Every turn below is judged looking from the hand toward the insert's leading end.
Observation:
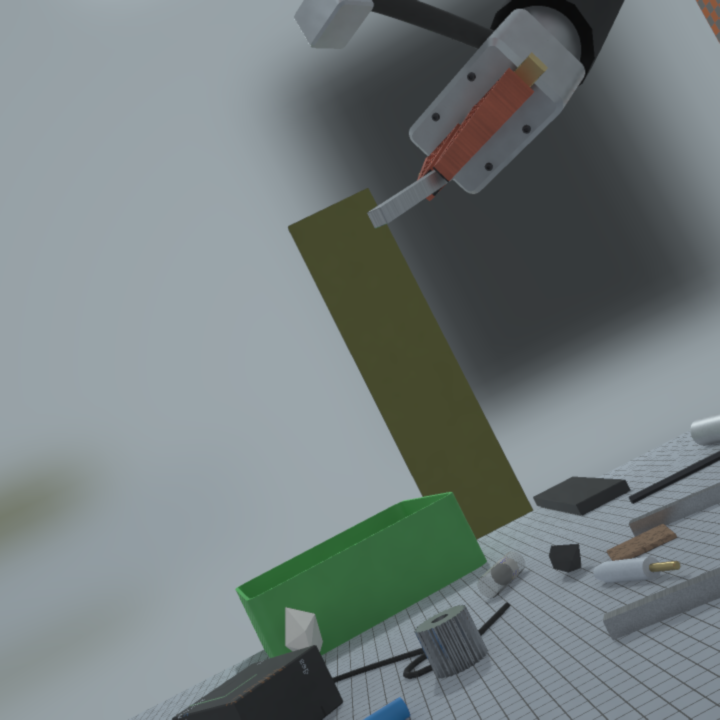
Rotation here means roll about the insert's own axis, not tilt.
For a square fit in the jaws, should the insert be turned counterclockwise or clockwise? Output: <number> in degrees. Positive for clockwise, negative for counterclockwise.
19
